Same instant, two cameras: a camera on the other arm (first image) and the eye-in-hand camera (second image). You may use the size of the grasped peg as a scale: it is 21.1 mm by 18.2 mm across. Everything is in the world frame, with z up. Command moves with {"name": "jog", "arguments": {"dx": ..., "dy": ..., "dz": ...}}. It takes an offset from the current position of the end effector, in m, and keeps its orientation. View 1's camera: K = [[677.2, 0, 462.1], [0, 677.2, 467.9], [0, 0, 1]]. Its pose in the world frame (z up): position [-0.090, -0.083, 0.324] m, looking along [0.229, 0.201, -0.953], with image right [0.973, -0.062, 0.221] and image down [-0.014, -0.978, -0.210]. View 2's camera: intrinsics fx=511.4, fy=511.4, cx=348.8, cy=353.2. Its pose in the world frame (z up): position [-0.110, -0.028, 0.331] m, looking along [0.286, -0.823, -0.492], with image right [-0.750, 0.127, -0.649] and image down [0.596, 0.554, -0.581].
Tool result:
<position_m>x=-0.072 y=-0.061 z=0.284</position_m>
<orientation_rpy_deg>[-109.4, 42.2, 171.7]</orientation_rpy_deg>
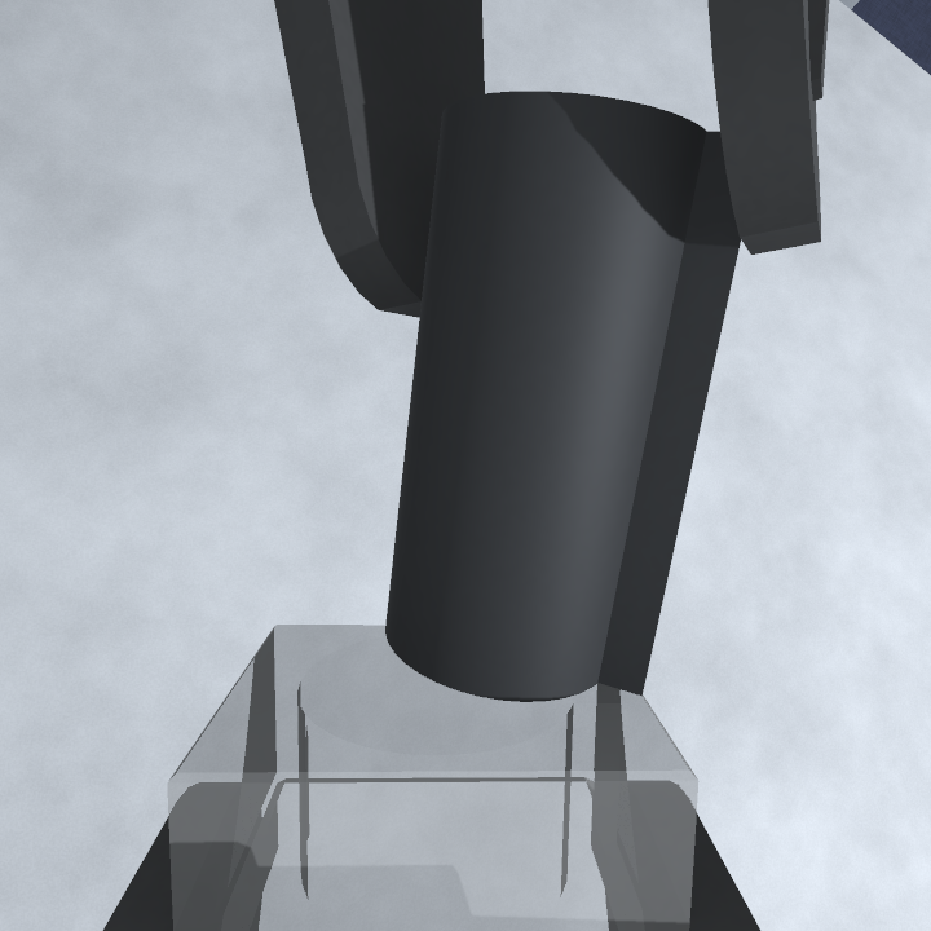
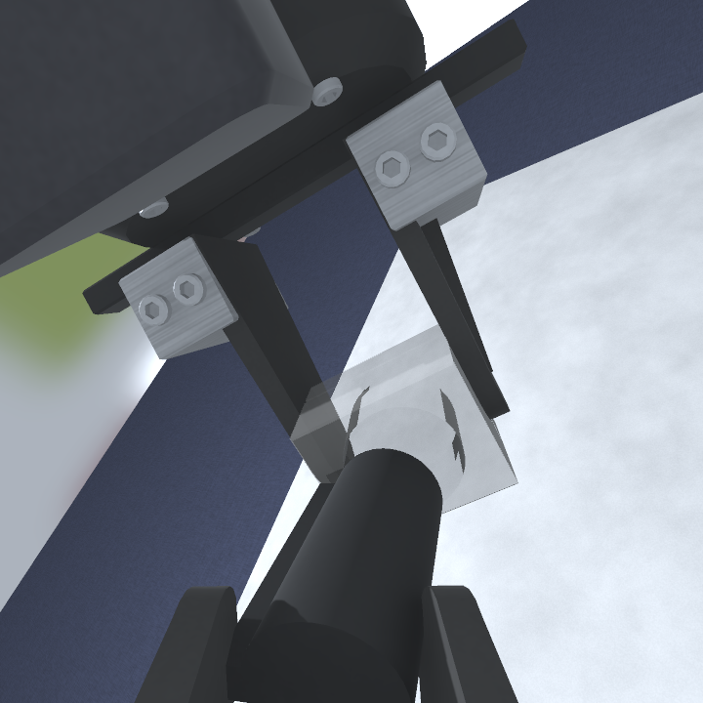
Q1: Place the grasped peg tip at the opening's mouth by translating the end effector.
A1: {"name": "jog", "arguments": {"dx": -0.005, "dy": -0.003, "dz": 0.002}}
